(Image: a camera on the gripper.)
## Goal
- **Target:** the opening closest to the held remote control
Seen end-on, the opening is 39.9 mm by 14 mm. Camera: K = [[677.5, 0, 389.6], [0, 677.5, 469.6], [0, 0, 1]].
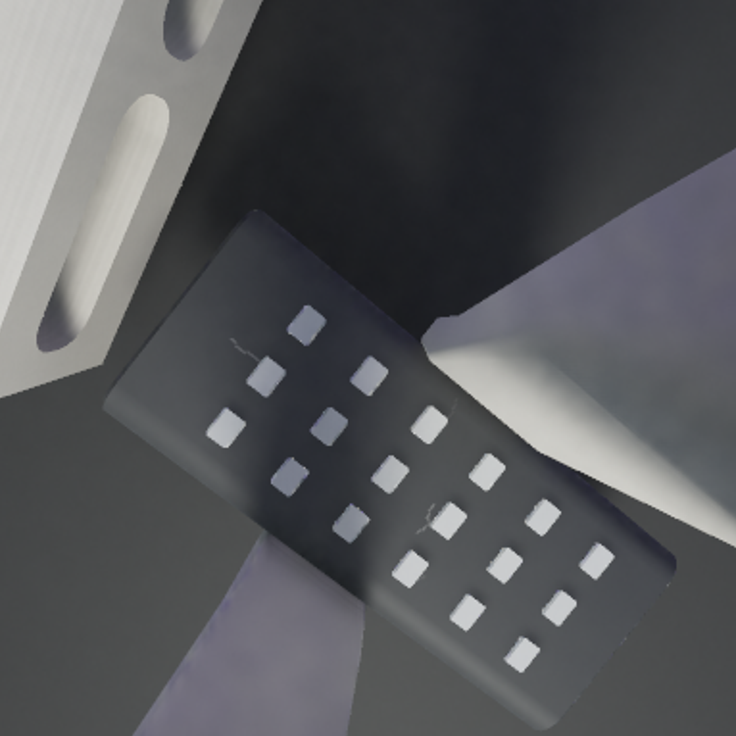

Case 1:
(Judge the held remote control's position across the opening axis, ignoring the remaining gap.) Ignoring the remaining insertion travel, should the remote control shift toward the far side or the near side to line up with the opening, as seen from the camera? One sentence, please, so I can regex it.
It should shift toward the near side.
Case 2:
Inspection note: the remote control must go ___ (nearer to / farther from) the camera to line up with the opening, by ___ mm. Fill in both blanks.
Nearer to, 7.1 mm
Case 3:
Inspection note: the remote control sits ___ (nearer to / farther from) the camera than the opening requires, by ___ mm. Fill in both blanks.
Farther from, 7.1 mm
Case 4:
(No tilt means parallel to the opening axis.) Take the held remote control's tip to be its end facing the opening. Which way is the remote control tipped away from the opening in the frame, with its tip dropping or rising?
rising
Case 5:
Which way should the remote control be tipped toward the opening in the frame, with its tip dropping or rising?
dropping
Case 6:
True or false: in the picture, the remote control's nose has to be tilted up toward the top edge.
False
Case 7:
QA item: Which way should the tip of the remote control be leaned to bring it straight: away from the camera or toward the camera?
The tip should be leaned 4.3° away from the camera.
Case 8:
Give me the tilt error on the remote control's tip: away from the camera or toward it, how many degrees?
Toward the camera, 4.3°
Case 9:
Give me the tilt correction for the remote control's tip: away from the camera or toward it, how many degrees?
Away from the camera, 4.3°
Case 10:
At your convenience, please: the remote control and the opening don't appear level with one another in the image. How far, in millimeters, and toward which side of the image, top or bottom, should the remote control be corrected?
Toward the top, 3.8 mm
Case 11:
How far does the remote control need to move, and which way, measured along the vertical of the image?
3.8 mm toward the top
